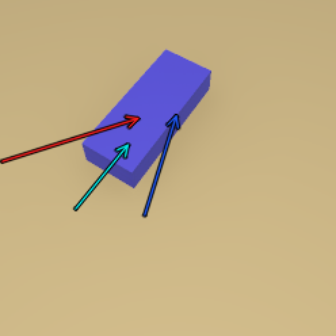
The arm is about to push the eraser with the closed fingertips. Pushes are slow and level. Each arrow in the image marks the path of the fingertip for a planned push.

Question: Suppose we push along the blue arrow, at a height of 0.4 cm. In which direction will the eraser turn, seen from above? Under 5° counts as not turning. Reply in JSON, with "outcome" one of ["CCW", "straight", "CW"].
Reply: {"outcome": "straight"}
